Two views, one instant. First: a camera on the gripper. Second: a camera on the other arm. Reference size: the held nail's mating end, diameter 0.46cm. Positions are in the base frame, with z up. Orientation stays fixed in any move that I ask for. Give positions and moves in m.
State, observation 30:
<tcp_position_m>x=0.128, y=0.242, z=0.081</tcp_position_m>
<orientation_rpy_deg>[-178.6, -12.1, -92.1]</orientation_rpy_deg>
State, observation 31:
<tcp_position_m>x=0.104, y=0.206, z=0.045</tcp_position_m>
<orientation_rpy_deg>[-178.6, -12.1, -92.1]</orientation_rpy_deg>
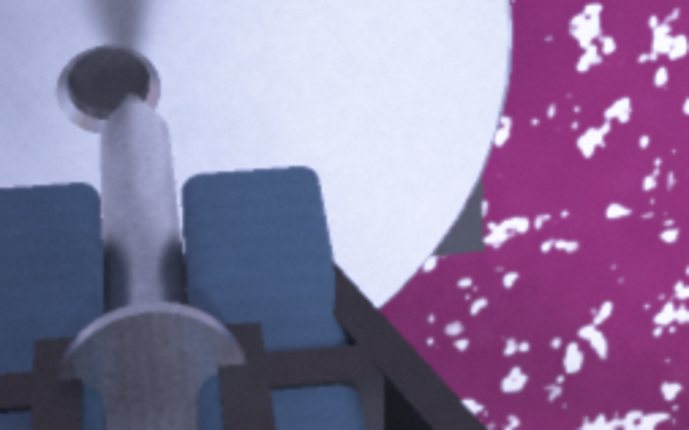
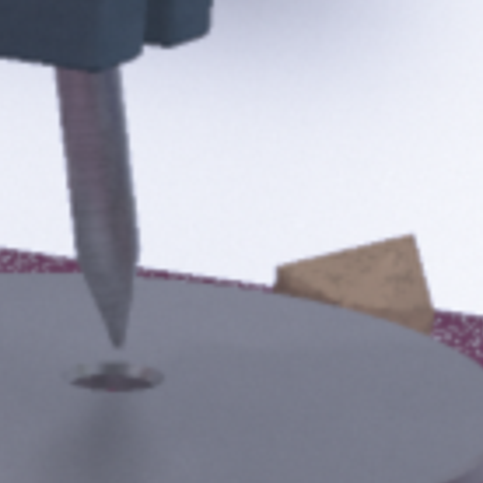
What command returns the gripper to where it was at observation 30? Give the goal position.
x=0.128, y=0.242, z=0.081
